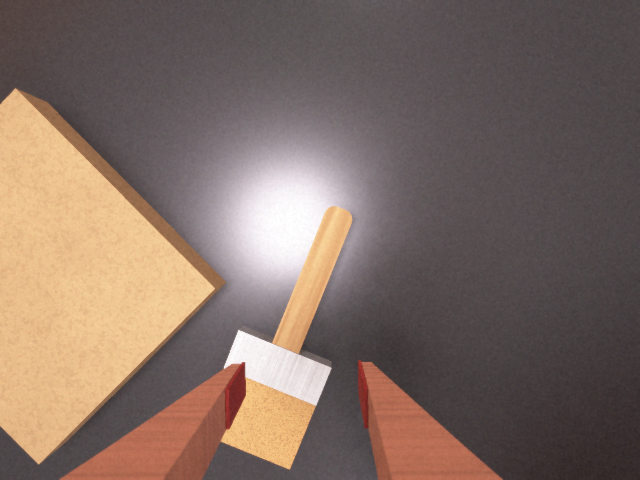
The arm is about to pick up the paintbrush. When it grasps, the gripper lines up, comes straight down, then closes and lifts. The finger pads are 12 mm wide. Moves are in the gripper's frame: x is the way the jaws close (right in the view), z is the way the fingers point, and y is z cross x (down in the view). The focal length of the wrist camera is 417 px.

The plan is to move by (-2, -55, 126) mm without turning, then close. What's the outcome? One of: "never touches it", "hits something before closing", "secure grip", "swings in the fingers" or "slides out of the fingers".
hits something before closing
